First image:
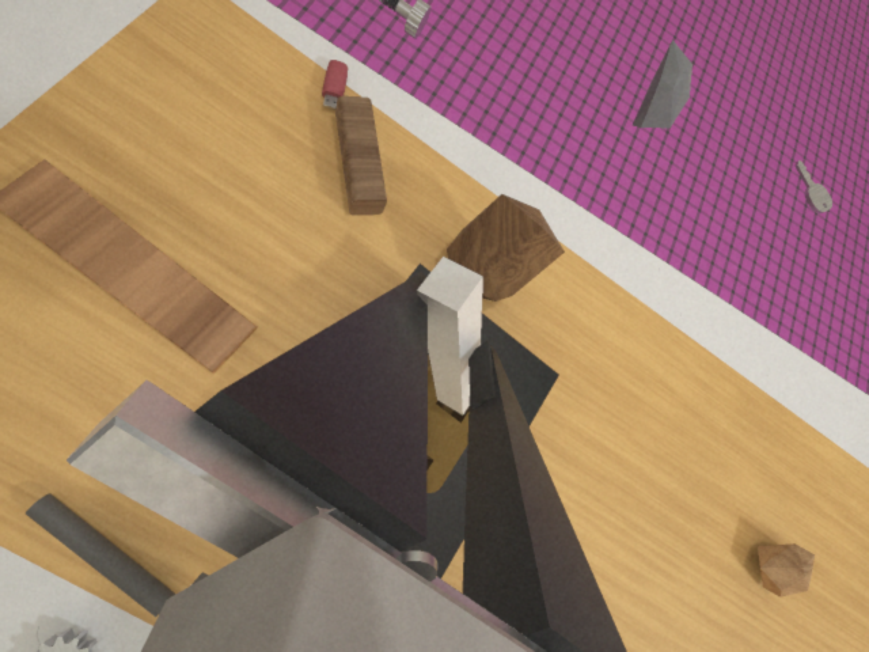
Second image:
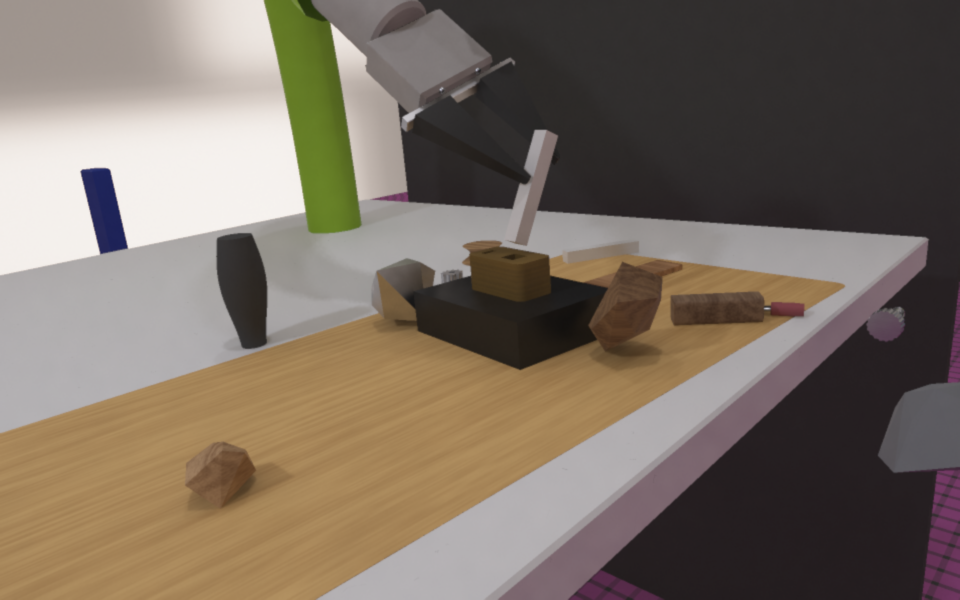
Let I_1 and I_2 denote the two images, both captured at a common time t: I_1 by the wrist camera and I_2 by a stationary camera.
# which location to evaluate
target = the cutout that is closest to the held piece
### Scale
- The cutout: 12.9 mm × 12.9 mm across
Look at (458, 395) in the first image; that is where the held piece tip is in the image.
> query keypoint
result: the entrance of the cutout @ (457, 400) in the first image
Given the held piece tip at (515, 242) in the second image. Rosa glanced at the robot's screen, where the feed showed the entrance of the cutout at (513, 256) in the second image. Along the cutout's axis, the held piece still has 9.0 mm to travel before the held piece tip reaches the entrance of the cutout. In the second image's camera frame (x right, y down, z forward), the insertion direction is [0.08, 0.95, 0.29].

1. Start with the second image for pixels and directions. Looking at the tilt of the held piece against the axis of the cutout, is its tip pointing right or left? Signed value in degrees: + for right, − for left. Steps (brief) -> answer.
Tip at (515, 242)
50 mm back along its center line: (535, 171)
If it were straight, that would be at (510, 168)
The difference has a component of 25.3 px right
At about 1.51 px/mm, that's 25.3 / 1.51 = 16.8 mm
Its tail end leans asin(16.8 / 50) = 20° that way, so its tip points left
Final answer: -20
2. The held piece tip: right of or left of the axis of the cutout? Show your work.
Tip at (515, 242), cutout at (513, 256)
Gap along the axis ≈ 9.0 mm
Pushed straight in, it lands at (516, 255)
Its miss has a component of 2.7 px right
Scale that way ≈ 1.48 px/mm
Offset = 2.7 / 1.48 = 1.8 mm
Final answer: Right
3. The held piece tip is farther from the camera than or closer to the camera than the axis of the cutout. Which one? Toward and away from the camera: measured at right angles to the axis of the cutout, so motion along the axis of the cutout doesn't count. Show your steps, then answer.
The second image: tip at (515, 242), cutout at (513, 256)
The first image: tip at (458, 395), cutout at (457, 400)
Let g be the gap along the axis, d the offset away from the second image's camera, and s the offset to the right in the second image
s ≈ 1.8 mm
In the second image it looks 9.3 mm out along the axis: 0.97 g + 0.23 d = 9.3
In the first image it looks 0.8 mm out along the axis: 0.34 g - 0.94 d - 0.02 s = 0.8
Solving: g = 9.0 mm, d = 2.4 mm
Final answer: Farther
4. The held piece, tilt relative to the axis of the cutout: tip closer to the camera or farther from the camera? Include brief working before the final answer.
If it were straight, the held piece would be seen about 78° from end-on
It's seen about 94° from end-on
Its tail end leans 94 - 78 = 16° farther from the camera, so its tip points closer to the camera
Final answer: Closer
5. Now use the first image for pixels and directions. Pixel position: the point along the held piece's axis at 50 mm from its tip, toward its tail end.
(453, 335)
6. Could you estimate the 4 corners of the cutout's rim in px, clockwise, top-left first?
(453, 377), (478, 396), (461, 423), (435, 403)
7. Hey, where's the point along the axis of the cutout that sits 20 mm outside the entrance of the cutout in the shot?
(475, 396)
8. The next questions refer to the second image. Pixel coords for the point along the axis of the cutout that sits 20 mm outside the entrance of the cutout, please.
(511, 227)
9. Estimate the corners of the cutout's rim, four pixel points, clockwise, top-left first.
(500, 257), (514, 253), (527, 256), (512, 260)
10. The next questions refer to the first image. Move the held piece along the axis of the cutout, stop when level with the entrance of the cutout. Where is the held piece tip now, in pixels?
(450, 397)
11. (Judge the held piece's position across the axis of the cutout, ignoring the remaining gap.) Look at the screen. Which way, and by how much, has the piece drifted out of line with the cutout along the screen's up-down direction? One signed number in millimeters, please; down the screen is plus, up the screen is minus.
-1.8 mm
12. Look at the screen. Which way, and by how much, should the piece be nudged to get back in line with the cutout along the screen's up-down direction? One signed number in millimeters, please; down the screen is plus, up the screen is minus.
+1.8 mm
